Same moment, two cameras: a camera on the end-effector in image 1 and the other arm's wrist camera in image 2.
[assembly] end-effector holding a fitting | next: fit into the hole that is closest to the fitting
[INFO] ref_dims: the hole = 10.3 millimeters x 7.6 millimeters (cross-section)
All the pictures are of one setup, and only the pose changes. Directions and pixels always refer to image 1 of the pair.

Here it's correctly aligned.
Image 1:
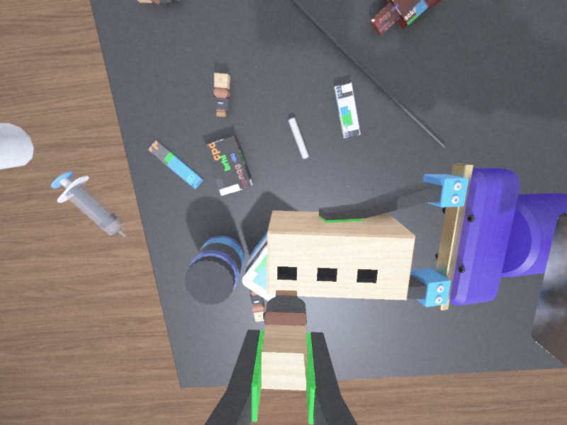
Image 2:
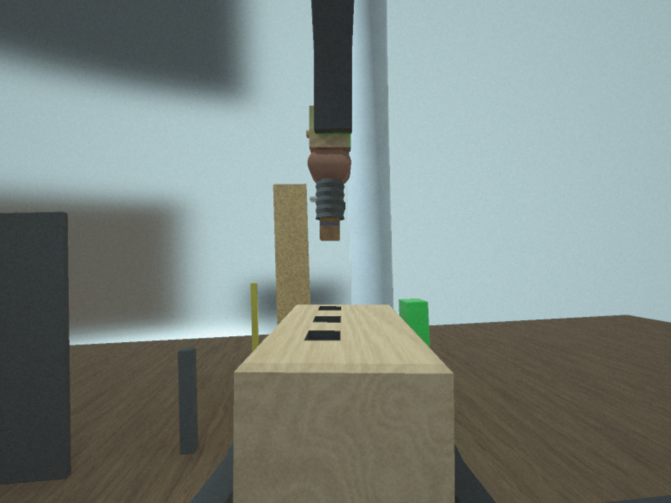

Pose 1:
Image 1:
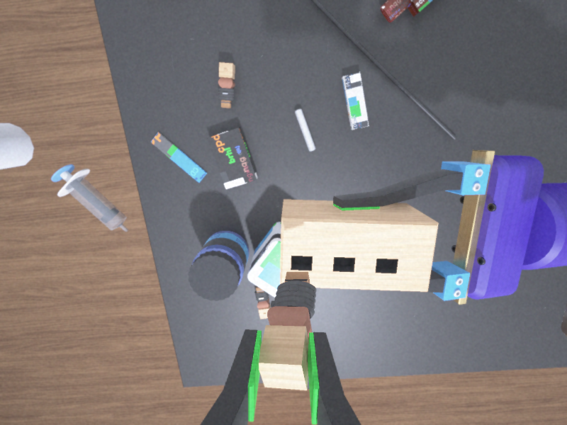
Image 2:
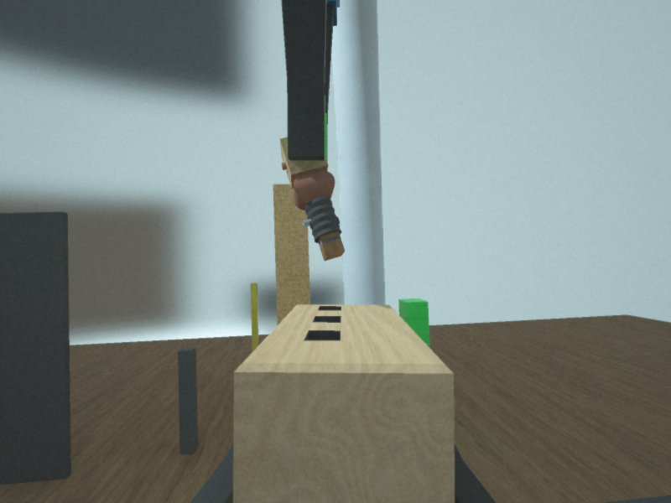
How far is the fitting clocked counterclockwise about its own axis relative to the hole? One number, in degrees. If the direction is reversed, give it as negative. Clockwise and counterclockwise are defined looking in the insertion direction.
9
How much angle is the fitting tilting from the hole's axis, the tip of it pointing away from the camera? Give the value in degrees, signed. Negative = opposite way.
-17
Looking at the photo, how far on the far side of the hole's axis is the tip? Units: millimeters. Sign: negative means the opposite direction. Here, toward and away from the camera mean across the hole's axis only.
-1.6
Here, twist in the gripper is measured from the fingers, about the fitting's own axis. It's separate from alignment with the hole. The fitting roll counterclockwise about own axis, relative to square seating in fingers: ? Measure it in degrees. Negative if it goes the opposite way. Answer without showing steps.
10
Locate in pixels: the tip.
(298, 277)
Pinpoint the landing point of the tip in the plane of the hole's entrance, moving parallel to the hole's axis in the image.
(297, 260)
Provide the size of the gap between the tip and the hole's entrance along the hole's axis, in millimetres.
17.4 mm

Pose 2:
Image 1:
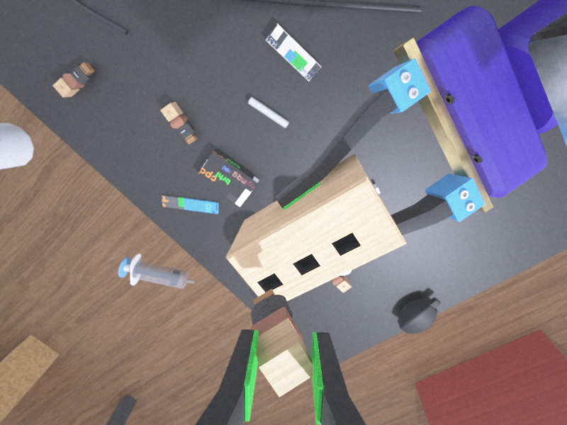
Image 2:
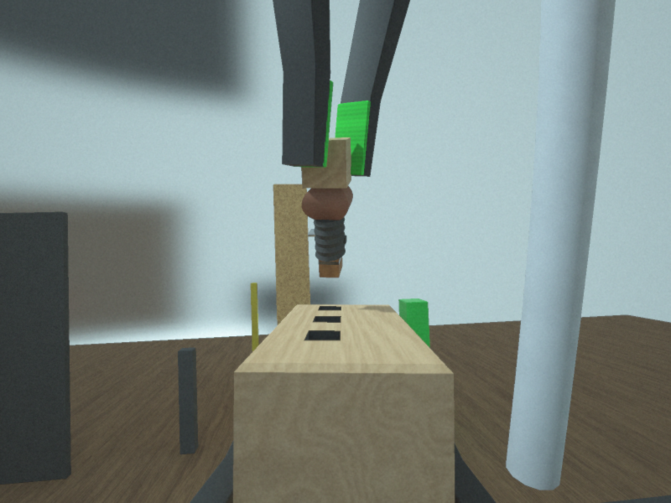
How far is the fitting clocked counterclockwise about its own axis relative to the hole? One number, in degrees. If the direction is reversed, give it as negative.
-7
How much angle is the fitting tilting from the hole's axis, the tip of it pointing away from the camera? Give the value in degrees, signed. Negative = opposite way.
14
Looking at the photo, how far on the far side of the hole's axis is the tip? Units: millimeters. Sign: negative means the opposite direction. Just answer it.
-0.3
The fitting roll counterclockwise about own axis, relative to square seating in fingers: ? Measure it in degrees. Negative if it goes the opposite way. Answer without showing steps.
29
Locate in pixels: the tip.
(265, 299)
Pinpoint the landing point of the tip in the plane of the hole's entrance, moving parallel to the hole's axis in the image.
(269, 282)
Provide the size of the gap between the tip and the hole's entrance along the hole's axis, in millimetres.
12.1 mm

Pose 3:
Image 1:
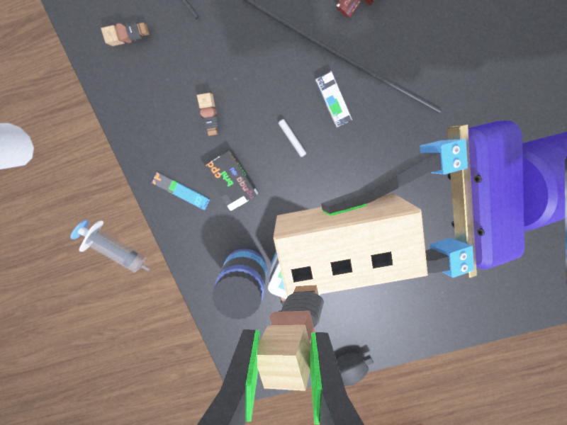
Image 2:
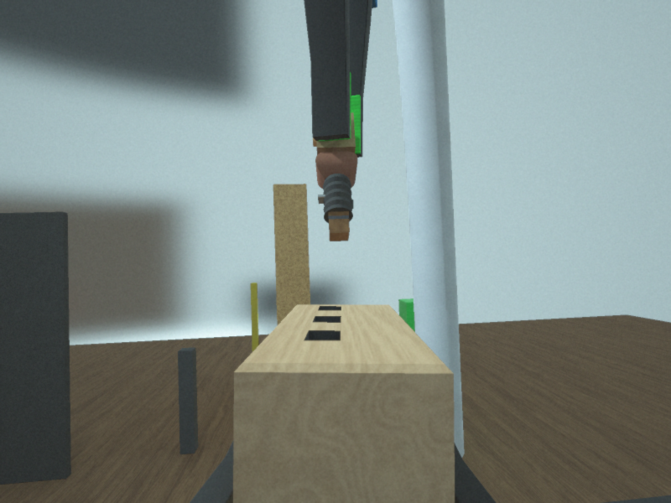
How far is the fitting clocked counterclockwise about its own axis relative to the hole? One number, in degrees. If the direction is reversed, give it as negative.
2
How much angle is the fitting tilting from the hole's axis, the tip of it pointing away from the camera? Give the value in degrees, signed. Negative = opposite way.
-4
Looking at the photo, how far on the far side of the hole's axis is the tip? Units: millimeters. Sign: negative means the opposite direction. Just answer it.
-3.3
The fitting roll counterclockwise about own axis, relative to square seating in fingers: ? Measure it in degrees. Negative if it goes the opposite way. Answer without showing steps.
16
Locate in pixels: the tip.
(307, 291)
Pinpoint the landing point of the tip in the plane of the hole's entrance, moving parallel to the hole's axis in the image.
(305, 268)
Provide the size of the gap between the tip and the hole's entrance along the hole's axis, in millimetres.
23.8 mm

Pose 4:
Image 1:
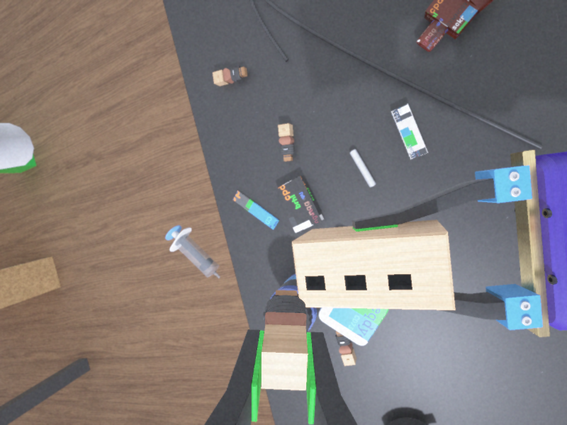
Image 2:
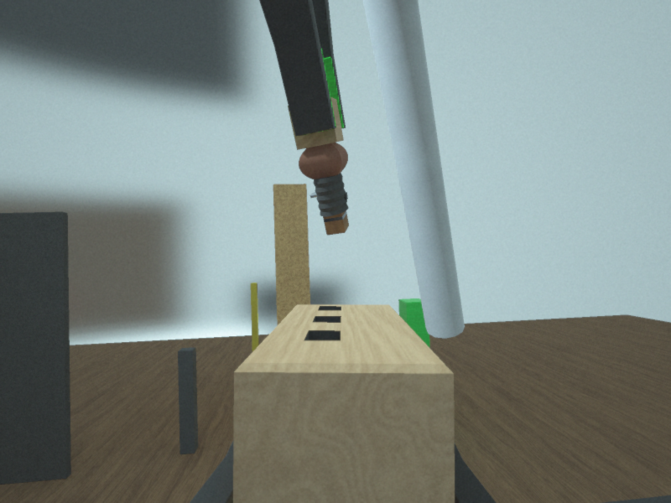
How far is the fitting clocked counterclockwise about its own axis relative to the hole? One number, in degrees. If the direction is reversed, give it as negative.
-11
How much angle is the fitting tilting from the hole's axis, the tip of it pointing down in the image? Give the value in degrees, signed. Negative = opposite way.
-8
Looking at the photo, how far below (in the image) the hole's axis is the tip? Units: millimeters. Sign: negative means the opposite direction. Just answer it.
-1.9
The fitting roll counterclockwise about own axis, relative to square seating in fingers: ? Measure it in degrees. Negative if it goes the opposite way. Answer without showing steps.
0
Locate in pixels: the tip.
(286, 296)
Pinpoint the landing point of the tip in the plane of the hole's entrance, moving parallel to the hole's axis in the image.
(304, 278)
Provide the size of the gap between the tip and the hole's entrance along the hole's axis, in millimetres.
26.6 mm

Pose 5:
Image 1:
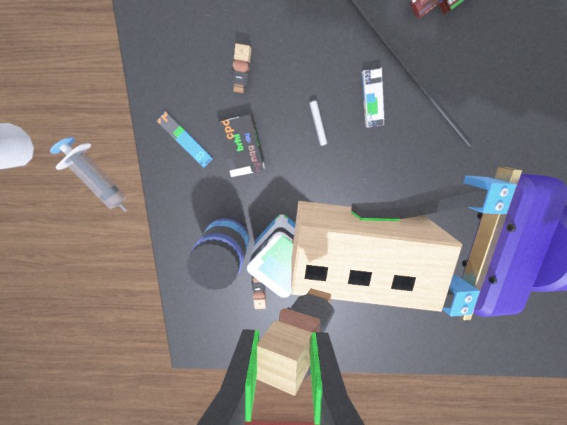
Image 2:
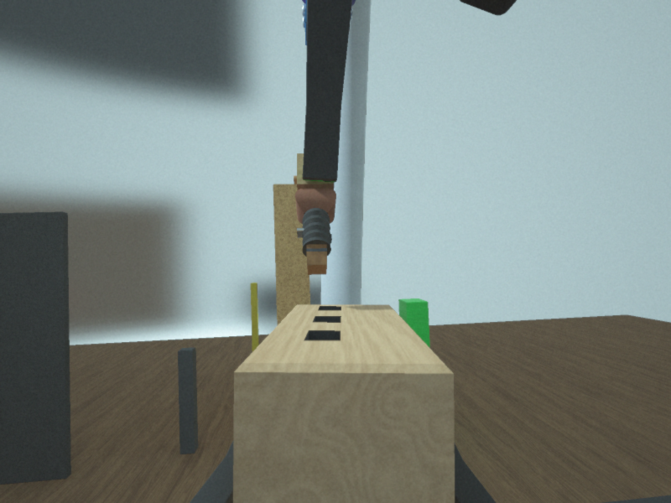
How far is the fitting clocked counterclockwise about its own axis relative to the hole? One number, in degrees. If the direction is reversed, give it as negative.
4
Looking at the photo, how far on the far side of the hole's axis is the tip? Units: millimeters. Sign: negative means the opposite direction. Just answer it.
4.5
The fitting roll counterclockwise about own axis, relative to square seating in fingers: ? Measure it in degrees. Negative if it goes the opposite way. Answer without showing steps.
0
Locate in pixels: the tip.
(320, 297)
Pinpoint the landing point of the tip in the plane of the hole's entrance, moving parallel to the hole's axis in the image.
(318, 281)
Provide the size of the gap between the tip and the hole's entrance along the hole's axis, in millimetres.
12.9 mm
